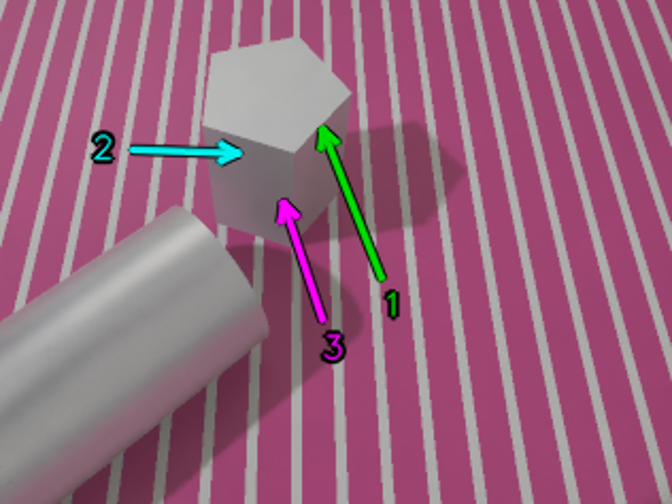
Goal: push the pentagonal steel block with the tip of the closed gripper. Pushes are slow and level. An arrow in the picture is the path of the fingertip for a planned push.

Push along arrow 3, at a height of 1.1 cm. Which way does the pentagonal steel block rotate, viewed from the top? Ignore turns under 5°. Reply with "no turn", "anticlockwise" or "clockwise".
no turn
